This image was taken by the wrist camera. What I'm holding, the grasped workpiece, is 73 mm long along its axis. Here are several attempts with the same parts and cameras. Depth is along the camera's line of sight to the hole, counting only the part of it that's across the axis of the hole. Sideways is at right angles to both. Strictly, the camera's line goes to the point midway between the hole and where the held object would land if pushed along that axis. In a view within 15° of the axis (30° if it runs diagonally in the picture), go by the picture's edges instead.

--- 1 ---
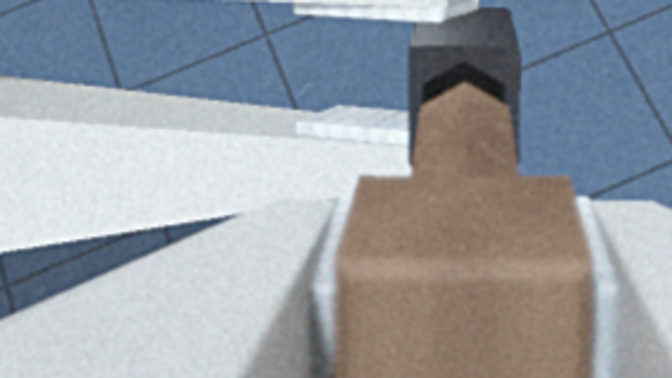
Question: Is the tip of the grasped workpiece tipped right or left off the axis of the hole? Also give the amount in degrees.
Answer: 0 degrees
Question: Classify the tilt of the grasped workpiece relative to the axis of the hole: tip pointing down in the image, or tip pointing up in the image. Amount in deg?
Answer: 0 degrees
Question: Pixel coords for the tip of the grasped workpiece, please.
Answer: x=464, y=131
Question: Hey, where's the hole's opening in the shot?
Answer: x=463, y=107
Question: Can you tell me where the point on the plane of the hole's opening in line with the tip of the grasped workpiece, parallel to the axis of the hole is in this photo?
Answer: x=465, y=107

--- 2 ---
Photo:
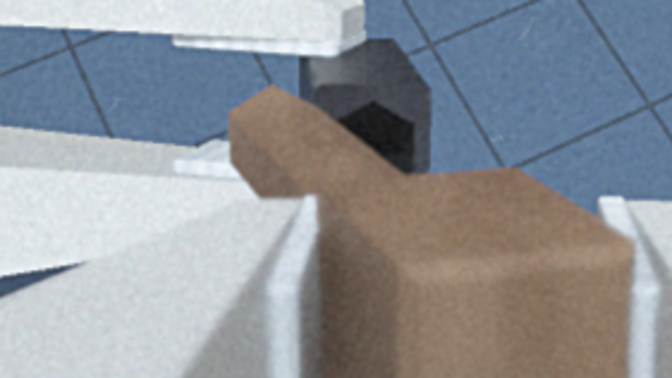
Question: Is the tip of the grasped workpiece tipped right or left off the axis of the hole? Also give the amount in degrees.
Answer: 11 degrees left
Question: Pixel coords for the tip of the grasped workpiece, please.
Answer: x=273, y=134
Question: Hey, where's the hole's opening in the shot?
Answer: x=372, y=148
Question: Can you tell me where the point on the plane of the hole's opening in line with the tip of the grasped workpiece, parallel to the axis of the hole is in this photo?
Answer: x=271, y=121

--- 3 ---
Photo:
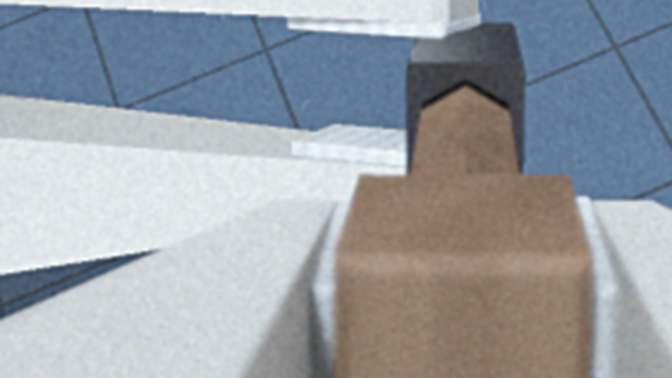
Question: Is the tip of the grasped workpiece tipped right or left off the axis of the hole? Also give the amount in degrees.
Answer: 0 degrees
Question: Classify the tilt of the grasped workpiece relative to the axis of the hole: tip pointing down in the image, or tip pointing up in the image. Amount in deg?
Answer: 0 degrees
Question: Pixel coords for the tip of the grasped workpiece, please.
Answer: x=465, y=136
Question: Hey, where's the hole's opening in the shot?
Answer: x=465, y=127
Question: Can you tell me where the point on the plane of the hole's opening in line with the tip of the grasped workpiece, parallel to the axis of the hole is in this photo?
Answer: x=465, y=127

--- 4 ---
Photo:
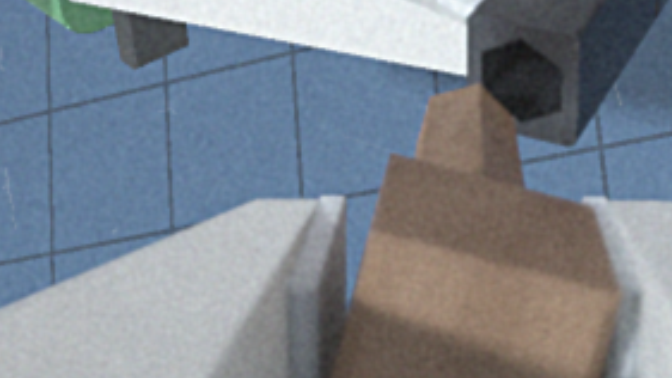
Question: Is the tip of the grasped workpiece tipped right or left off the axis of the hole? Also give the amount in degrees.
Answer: 8 degrees left
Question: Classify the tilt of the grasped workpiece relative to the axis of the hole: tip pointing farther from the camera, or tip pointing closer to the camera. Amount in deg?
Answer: 32 degrees farther
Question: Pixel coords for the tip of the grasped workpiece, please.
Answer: x=465, y=131
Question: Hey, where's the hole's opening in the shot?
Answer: x=521, y=81
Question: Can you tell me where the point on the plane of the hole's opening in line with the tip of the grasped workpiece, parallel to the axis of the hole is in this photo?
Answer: x=494, y=93

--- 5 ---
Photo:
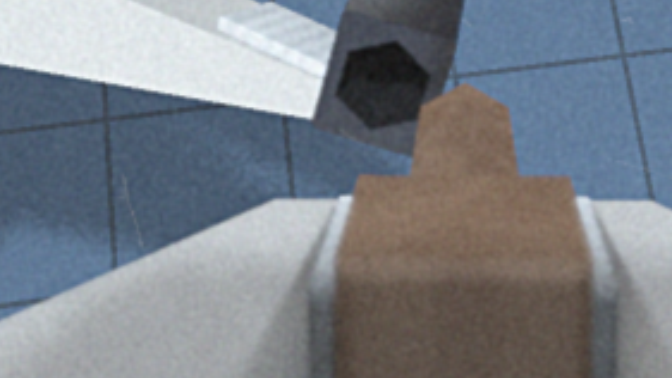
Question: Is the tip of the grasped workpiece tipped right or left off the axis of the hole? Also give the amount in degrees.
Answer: 1 degree left
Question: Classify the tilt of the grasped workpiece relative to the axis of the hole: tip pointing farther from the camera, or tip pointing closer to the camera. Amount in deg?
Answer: 10 degrees farther
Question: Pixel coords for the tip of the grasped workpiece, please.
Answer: x=464, y=131
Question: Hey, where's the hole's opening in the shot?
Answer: x=383, y=85
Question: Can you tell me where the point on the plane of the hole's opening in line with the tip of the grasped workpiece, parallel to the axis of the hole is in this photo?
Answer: x=467, y=111

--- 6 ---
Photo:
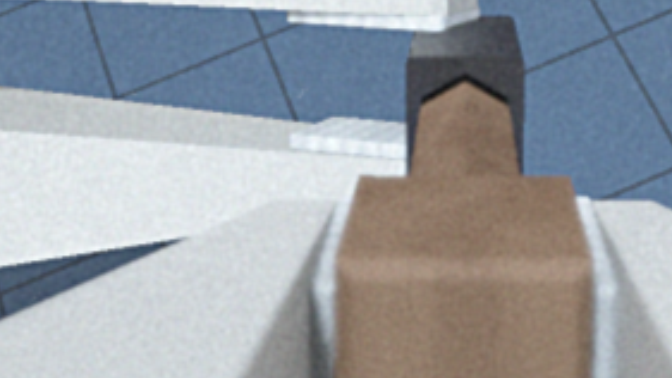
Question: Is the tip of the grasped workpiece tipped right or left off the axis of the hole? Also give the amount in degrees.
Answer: 0 degrees
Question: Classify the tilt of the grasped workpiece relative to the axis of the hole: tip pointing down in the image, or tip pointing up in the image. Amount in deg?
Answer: 0 degrees
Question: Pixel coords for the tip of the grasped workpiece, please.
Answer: x=464, y=131
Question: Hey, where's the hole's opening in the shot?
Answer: x=464, y=121
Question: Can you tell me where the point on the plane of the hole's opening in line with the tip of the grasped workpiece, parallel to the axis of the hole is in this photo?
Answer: x=464, y=121
